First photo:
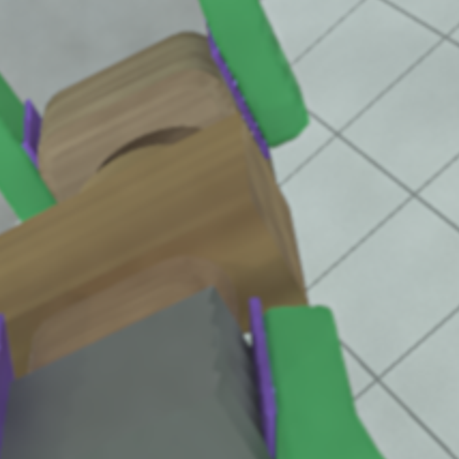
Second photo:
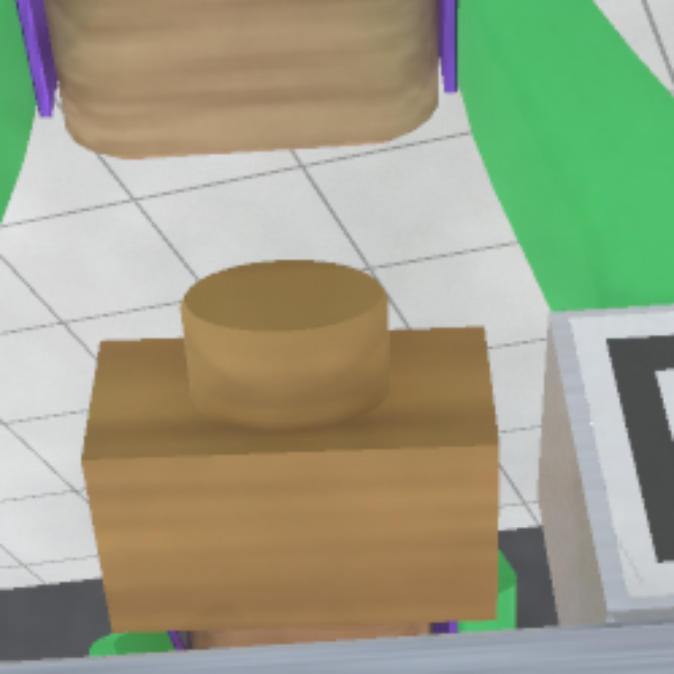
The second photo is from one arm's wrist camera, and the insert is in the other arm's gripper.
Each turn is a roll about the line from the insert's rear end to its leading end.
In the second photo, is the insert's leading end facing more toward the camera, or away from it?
toward
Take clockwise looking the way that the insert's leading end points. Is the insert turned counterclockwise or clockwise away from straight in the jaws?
counterclockwise
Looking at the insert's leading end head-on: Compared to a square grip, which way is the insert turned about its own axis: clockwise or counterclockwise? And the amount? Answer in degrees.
clockwise, 25°
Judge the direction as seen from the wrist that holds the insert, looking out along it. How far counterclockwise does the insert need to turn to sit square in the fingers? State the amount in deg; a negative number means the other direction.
-25
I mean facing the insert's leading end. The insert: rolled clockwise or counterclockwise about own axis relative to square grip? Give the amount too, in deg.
clockwise, 25°
